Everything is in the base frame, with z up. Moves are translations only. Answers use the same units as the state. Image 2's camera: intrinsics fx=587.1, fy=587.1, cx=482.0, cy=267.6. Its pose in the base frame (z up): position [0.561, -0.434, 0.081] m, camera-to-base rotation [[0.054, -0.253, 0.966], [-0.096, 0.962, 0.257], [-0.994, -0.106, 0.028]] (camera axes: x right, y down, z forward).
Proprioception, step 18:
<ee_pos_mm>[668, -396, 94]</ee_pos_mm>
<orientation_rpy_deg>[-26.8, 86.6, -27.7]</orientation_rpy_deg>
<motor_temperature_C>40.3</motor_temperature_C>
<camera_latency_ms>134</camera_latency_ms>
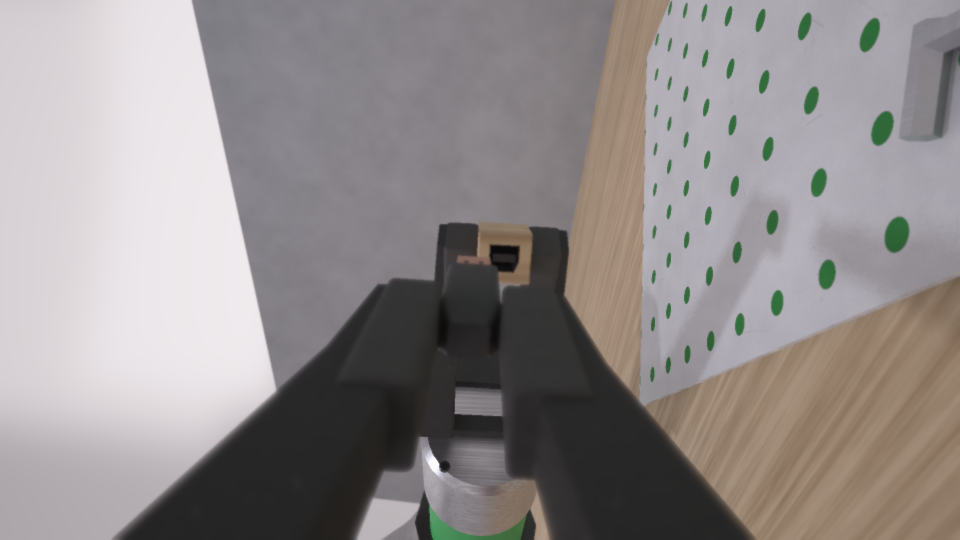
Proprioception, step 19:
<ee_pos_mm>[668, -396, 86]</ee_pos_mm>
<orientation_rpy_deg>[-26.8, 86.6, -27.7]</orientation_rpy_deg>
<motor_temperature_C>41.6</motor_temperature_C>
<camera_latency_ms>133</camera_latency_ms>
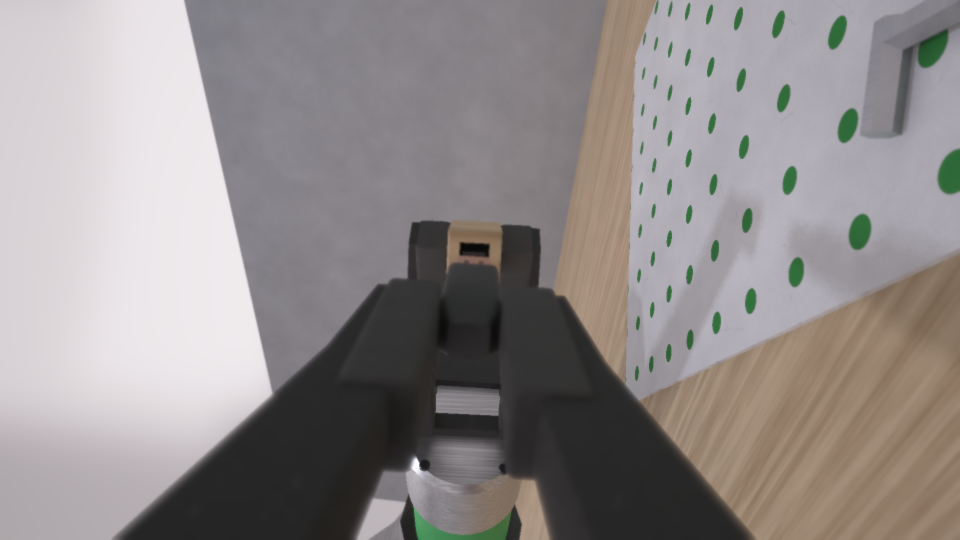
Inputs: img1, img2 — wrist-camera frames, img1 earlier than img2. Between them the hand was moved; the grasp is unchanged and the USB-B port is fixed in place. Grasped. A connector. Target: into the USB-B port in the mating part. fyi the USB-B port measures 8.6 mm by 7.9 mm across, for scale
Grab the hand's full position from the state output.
[668, -396, 86]
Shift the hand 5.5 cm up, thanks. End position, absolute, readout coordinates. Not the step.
[668, -396, 141]
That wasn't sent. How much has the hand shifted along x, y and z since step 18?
[0, 0, -8]
